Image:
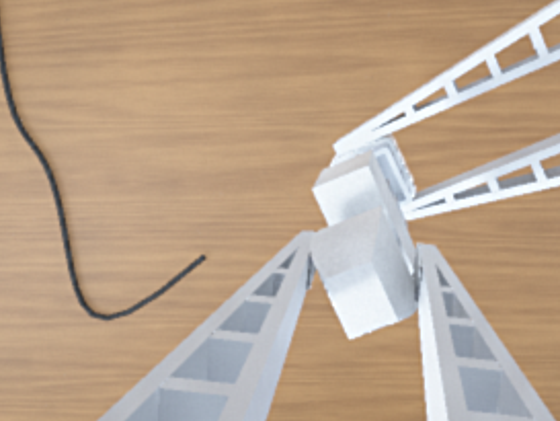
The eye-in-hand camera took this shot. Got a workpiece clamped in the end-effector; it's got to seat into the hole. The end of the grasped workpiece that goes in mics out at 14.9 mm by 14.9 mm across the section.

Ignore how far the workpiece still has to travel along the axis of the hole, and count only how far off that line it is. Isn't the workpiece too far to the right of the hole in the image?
Yes

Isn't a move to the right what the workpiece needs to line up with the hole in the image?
No

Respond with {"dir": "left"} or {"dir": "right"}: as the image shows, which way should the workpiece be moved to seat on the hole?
{"dir": "left"}

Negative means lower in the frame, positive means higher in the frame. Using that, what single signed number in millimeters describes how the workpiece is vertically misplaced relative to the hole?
-2.9 mm

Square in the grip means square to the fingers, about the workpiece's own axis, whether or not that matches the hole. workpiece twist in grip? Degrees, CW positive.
-29°
